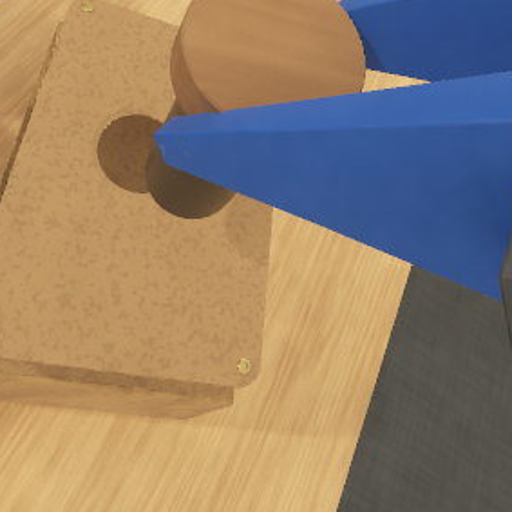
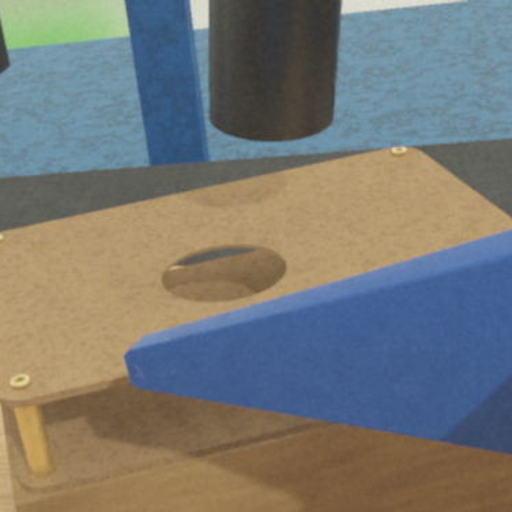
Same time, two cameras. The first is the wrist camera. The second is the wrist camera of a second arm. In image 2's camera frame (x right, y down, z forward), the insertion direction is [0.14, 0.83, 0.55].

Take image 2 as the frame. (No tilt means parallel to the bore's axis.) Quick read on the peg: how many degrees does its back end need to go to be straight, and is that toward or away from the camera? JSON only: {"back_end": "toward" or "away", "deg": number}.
{"back_end": "away", "deg": 5.3}
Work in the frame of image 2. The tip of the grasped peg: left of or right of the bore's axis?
Right
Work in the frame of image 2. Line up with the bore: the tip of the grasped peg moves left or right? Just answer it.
Left
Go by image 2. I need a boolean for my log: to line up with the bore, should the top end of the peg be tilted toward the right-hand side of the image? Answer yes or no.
no
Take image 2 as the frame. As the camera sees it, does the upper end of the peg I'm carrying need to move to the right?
No
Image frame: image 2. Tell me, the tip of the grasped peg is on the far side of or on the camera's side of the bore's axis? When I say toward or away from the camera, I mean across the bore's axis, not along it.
Far side
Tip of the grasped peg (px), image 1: (192, 172)
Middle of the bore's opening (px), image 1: (141, 151)
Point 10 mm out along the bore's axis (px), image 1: (151, 138)
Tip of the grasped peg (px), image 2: (270, 115)
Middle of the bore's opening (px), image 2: (223, 268)
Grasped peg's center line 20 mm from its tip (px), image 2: (274, 19)
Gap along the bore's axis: 27.7 mm
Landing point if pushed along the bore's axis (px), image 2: (281, 235)
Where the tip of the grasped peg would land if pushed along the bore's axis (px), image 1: (162, 205)
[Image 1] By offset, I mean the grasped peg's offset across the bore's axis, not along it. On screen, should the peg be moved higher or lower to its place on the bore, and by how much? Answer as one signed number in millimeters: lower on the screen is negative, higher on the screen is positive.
+16.5 mm
